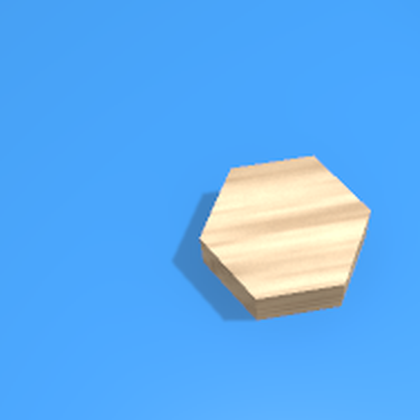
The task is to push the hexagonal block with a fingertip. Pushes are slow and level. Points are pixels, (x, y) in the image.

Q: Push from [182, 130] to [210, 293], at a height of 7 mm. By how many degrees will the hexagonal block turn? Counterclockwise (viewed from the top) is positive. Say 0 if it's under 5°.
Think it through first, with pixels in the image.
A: In the image, it goes mostly down.
The center of mass is at [285, 236].
The push's line passes left of the center of mass.
Pushing down, left of the center of mass, turns it counterclockwise.
Answer: 23
